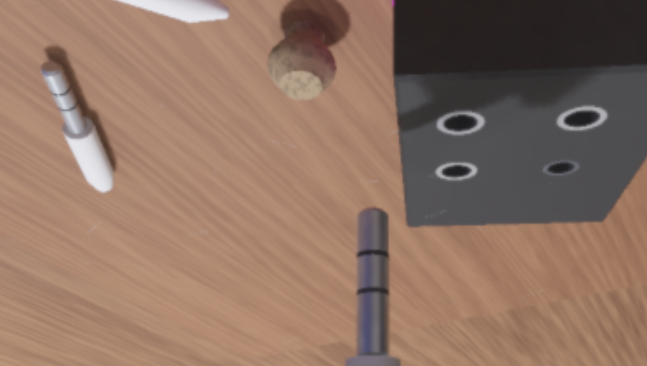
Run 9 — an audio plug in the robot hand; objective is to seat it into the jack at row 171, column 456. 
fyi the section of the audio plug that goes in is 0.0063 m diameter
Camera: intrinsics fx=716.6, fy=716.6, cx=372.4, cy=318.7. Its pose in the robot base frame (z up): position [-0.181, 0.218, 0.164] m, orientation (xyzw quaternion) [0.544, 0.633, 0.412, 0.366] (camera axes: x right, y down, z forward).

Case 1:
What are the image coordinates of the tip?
(372, 211)
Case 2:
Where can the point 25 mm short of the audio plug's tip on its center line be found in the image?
(372, 334)
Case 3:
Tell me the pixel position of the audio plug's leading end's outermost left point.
(361, 211)
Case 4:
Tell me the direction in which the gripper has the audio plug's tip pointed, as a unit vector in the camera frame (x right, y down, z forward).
[0.00, -0.97, 0.22]
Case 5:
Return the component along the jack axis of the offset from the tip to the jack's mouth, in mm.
16 mm
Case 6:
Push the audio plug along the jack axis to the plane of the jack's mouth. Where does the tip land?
(372, 136)
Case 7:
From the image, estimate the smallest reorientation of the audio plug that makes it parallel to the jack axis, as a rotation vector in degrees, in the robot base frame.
[0, 0, 0]
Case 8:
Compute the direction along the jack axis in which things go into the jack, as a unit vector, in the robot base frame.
[-0.18, -0.04, -0.98]
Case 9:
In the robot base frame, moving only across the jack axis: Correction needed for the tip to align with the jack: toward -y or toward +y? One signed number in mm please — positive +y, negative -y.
+21
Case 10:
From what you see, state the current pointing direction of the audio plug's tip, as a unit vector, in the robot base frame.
[-0.17, -0.04, -0.98]
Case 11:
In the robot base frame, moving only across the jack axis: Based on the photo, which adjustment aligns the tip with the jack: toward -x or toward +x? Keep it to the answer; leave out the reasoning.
+x
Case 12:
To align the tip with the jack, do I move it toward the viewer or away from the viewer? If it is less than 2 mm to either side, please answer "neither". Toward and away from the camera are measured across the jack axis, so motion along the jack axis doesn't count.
away
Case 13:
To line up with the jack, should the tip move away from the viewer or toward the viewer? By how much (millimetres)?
away, 18 mm
